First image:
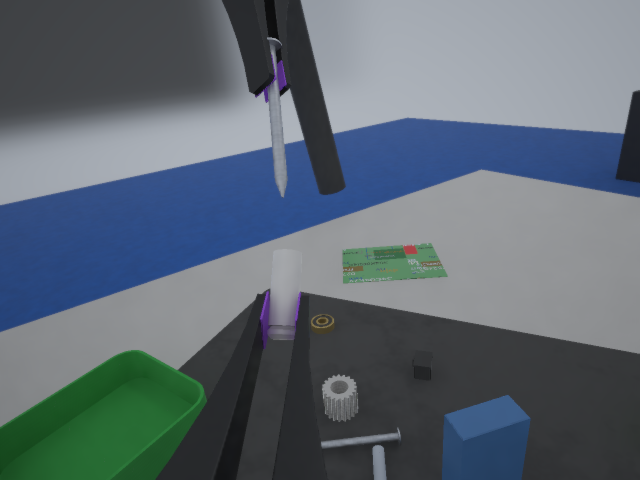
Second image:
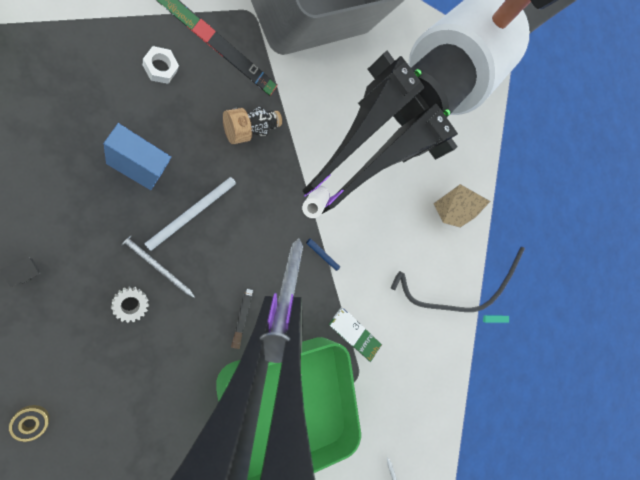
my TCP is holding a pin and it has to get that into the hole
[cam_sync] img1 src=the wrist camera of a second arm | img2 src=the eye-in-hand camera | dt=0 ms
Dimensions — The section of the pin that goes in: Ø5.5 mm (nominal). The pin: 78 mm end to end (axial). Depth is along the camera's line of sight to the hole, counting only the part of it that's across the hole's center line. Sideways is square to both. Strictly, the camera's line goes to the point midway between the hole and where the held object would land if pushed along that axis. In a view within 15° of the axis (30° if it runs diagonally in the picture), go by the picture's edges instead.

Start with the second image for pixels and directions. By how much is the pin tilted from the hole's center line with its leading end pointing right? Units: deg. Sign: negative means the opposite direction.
-8
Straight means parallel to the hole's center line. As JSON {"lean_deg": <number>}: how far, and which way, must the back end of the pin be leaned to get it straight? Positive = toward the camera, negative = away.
{"lean_deg": 3}
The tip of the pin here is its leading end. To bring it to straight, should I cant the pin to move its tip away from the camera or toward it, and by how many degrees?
Tip away from the camera, 3°
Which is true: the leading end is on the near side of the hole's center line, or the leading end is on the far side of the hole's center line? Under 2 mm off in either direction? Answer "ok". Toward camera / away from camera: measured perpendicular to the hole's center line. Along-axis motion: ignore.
far side
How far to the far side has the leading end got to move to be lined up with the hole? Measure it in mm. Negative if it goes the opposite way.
-8.6
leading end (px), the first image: [282, 197]
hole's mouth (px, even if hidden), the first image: [287, 252]
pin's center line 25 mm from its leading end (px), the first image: [278, 145]
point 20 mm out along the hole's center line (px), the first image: [291, 205]
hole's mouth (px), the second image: [312, 208]
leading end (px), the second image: [298, 239]
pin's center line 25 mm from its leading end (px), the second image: [293, 264]
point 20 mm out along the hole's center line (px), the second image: [306, 219]
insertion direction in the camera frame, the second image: [0.15, -0.35, 0.93]
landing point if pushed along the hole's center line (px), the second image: [308, 222]
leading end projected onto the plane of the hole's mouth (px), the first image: [278, 257]
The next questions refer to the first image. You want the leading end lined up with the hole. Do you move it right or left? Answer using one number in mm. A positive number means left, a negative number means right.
-3.6
